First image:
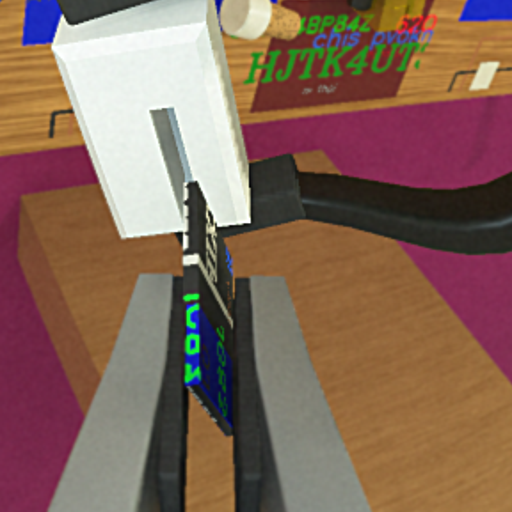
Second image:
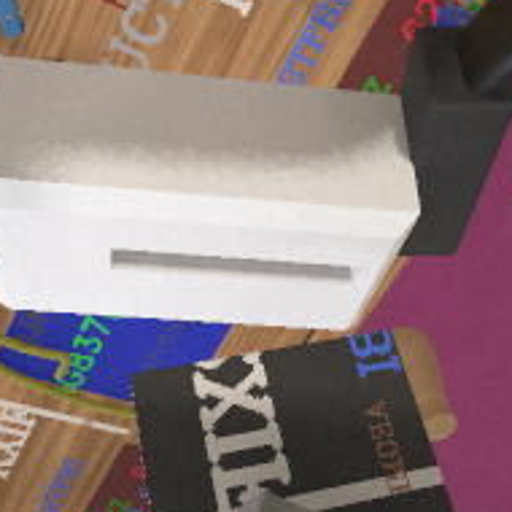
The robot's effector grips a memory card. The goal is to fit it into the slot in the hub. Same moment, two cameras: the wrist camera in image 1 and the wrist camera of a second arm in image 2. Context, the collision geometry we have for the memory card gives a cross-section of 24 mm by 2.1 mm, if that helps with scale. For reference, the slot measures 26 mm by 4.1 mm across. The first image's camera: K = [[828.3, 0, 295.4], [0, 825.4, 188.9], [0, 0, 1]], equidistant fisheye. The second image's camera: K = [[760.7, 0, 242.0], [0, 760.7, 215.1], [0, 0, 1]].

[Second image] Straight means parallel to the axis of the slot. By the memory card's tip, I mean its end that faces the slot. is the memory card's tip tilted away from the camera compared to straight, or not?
no
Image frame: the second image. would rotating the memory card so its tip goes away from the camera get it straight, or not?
yes
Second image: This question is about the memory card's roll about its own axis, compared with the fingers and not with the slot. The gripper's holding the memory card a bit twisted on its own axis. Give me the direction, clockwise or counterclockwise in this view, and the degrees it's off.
Counterclockwise, 14°
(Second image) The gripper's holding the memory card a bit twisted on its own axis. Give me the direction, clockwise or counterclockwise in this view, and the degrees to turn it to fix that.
Clockwise, 14°
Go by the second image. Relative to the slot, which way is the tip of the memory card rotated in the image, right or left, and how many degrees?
Left, 13 degrees
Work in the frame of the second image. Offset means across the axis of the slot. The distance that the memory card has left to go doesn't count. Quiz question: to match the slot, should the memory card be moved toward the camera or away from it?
Away from it
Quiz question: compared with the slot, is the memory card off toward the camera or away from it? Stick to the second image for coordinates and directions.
Toward it
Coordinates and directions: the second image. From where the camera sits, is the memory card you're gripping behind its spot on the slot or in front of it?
In front
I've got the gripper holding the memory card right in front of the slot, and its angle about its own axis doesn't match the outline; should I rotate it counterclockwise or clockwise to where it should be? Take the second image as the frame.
Rotate it 3° clockwise.
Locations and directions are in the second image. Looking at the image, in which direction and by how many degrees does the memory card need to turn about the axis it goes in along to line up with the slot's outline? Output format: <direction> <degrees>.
clockwise 3
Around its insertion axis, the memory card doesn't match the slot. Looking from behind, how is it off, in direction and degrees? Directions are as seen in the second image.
Counter-clockwise by 3°
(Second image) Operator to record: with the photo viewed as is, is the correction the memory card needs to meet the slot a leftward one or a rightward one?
Leftward
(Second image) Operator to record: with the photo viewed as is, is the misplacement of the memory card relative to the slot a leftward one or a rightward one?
Rightward
